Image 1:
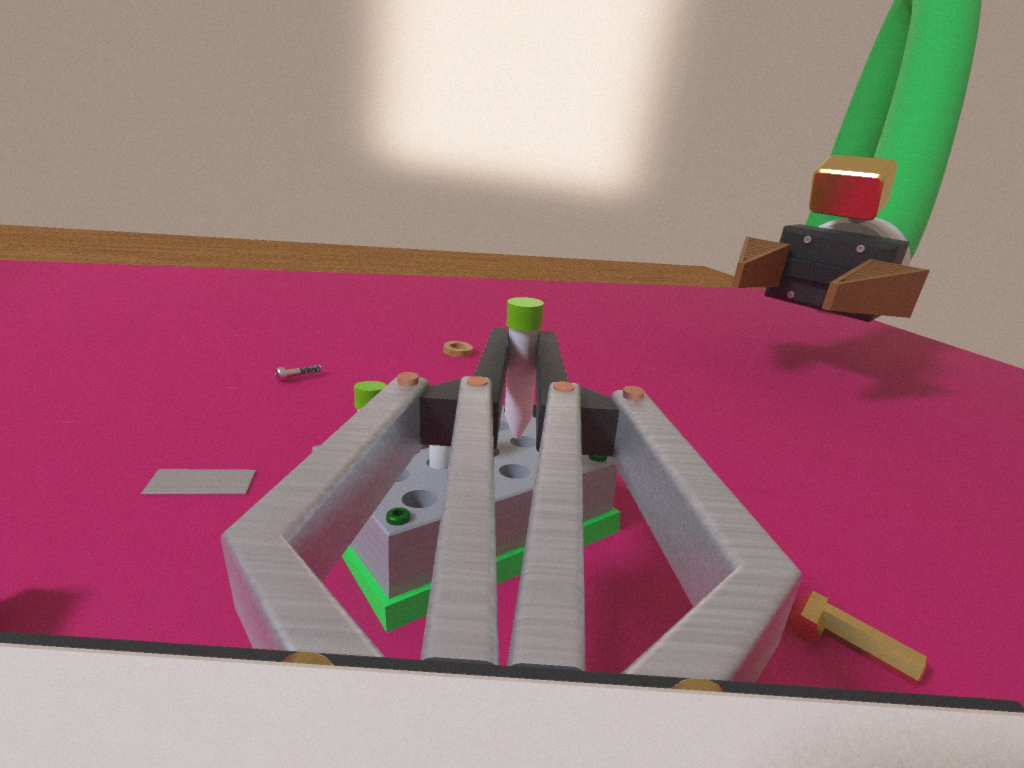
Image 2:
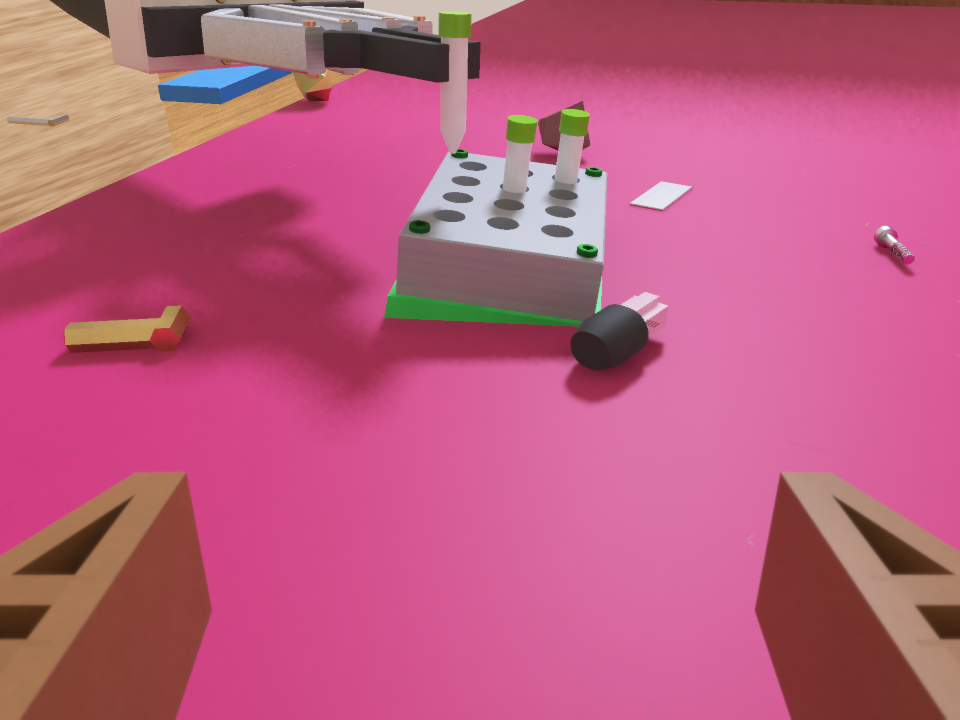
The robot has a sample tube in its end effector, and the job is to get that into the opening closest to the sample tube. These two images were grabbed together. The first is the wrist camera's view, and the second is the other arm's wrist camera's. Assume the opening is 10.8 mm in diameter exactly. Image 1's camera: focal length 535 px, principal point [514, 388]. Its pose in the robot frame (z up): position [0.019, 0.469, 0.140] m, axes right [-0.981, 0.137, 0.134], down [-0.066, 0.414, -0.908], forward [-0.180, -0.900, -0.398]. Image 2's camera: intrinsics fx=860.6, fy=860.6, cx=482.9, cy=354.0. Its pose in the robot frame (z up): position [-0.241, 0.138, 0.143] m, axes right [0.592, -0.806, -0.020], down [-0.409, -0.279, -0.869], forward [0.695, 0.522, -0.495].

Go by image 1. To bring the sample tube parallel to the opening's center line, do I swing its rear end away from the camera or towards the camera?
away
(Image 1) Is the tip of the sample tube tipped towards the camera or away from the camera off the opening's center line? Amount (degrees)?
away, 6 degrees
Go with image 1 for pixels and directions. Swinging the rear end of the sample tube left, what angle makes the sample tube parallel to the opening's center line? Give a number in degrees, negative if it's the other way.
0
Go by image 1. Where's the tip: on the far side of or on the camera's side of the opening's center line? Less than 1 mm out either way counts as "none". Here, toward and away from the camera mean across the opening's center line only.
camera's side
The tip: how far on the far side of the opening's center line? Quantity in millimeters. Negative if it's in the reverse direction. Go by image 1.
-4.5
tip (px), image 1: [517, 437]
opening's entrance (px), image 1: [514, 471]
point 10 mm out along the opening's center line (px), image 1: [516, 444]
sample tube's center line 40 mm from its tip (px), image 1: [524, 317]
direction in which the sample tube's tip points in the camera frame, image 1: [-0.05, 0.91, 0.41]
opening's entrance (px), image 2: [458, 197]
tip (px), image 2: [452, 152]
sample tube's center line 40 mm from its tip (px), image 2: [454, 28]
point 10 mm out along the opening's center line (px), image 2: [460, 169]
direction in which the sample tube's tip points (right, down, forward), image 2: [-0.03, 0.90, 0.44]
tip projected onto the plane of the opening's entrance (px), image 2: [449, 193]
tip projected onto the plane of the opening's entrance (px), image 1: [514, 477]
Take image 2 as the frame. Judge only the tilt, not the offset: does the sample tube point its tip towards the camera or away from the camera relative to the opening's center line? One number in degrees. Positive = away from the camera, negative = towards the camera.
-4
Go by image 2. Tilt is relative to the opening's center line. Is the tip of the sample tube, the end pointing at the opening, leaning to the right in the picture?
Yes
